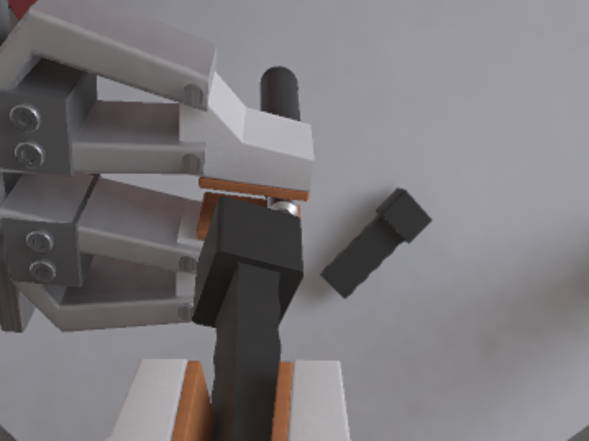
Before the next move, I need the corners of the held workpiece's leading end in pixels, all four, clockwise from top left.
(219, 193), (302, 216), (271, 285), (195, 267)
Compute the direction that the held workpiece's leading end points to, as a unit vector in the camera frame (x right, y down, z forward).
[-0.09, -0.79, 0.61]
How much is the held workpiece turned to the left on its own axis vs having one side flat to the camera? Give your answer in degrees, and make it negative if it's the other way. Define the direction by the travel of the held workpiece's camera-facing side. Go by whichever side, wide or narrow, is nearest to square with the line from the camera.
-15.3
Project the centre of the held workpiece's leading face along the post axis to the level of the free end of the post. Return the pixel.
(248, 223)
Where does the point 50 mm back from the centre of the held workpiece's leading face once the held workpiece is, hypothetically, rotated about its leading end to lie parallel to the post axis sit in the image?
(240, 378)
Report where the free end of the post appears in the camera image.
(282, 225)
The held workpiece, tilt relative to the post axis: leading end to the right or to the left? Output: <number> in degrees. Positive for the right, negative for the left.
-0.5
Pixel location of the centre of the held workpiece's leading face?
(247, 242)
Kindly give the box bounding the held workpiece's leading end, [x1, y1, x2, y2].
[195, 193, 302, 285]
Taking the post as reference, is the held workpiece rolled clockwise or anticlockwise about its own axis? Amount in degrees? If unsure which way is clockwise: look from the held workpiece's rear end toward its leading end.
Clockwise, 15.2 degrees
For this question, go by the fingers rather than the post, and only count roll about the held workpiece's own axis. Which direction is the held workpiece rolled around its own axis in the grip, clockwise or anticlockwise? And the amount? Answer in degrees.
Clockwise, 22.7 degrees
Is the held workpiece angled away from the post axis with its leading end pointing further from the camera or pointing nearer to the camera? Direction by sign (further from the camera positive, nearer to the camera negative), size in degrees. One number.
-13.0
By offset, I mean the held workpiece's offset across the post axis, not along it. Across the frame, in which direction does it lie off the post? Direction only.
left
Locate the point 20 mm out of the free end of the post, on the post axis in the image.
(283, 267)
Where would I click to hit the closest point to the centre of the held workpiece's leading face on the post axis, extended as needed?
(283, 244)
